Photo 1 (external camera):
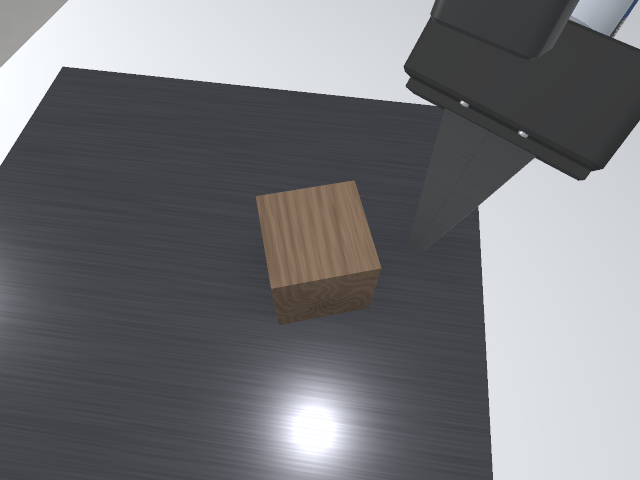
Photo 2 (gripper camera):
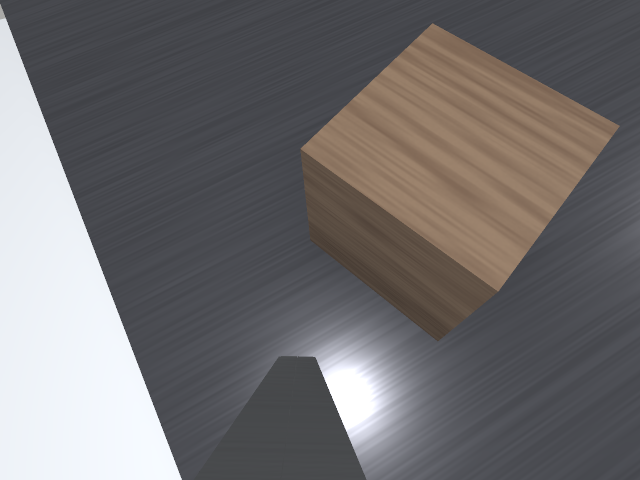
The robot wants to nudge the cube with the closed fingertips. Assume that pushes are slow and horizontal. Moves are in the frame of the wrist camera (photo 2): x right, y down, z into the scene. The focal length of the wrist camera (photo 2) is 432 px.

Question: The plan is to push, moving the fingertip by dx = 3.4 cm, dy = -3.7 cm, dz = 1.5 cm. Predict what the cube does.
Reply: It slides along with almost no turn.

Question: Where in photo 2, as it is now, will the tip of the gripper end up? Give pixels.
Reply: (403, 239)
